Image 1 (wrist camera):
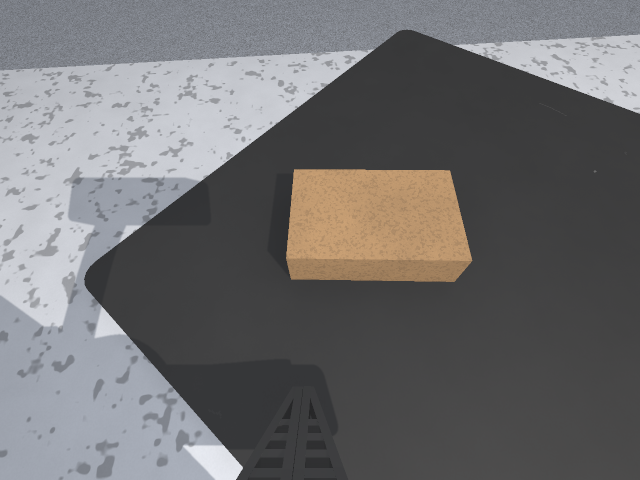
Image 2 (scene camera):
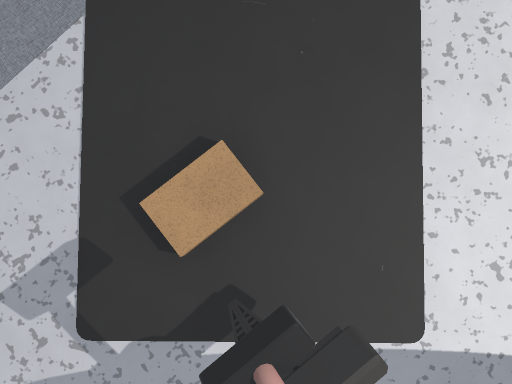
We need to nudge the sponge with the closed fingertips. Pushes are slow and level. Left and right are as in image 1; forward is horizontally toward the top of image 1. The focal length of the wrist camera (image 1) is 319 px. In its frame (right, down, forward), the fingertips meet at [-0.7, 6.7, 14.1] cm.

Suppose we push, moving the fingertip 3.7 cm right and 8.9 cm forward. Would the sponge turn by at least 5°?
No.
